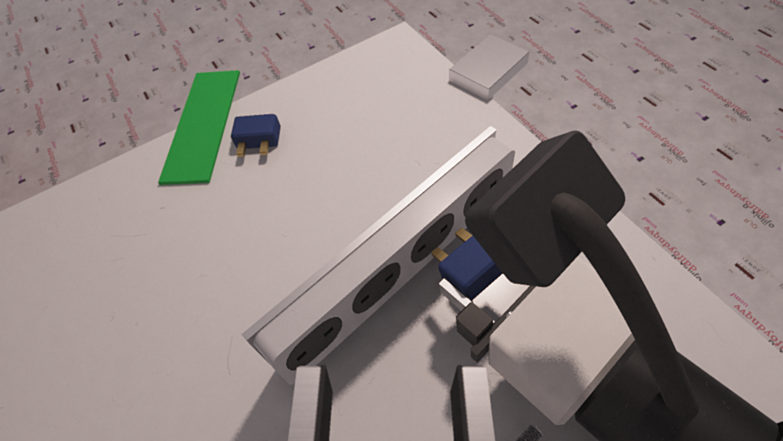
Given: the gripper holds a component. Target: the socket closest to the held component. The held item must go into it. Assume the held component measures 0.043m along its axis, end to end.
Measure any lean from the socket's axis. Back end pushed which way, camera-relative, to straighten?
Away from the camera.
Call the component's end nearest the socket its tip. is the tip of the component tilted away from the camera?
yes
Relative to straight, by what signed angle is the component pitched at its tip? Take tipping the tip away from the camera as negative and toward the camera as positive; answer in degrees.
-14°
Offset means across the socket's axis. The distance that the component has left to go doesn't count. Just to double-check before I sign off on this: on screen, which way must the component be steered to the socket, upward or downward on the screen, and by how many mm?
Downward, 4 mm
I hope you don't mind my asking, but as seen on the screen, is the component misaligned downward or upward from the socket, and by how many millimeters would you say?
Upward, 4 mm
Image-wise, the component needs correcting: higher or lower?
Lower
